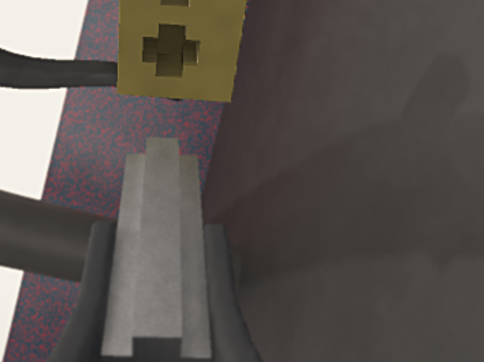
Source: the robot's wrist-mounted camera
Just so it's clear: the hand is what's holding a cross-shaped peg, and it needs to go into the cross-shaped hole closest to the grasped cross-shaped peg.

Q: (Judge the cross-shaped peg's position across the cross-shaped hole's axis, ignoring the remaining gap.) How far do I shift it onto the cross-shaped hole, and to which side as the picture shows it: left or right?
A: 1.7 mm to the right
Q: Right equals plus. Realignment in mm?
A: 1.7 mm
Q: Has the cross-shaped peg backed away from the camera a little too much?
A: Yes
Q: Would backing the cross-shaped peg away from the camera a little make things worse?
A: Yes
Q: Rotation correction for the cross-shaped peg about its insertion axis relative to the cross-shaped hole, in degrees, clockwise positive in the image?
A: +2.6
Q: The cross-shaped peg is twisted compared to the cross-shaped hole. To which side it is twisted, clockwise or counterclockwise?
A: Counterclockwise
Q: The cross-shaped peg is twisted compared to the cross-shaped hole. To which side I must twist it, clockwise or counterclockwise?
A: Clockwise
